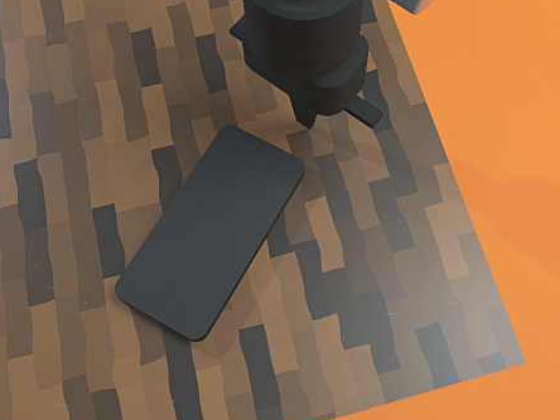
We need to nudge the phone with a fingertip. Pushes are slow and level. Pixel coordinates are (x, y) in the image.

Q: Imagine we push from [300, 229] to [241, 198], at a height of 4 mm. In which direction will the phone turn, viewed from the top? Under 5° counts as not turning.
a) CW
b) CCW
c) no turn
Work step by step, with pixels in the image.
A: In the image, it goes mostly left.
The center of mass is at [214, 227].
The push's line passes above the center of mass.
Pushing left, above the center of mass, turns it counterclockwise.
Answer: b
